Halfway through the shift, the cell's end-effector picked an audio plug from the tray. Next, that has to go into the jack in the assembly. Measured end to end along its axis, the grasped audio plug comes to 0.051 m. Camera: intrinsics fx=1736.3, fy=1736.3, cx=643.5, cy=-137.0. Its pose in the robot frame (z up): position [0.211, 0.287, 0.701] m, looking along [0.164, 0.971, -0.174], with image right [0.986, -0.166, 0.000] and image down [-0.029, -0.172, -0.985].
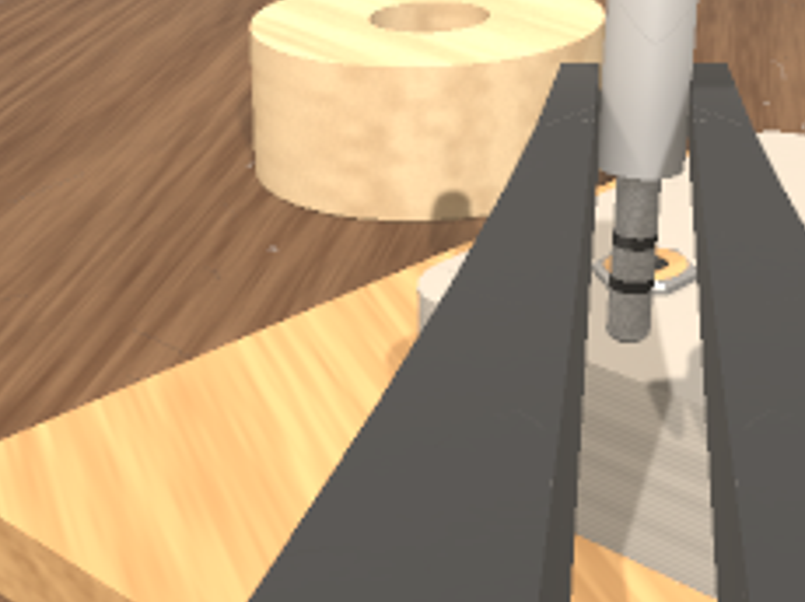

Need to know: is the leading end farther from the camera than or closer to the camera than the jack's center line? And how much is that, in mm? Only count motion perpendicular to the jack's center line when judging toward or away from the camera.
22.8 mm closer
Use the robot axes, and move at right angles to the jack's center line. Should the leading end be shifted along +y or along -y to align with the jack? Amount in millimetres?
22.3 mm +y
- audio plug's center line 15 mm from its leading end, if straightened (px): [627, 156]
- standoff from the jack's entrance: 3.5 mm
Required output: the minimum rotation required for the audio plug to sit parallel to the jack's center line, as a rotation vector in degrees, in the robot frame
[3, -5, 0]
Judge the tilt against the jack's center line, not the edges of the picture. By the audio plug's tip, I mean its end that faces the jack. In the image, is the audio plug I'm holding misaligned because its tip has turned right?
No
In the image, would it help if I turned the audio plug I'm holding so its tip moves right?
Yes
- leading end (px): [627, 337]
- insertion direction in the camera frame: [0.00, 0.98, 0.17]
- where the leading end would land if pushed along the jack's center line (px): [627, 378]
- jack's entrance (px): [646, 263]
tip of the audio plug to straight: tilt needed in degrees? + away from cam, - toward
+3.3°
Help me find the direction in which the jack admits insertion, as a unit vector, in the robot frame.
[0.00, 0.00, -1.00]
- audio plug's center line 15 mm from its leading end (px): [641, 153]
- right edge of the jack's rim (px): [668, 263]
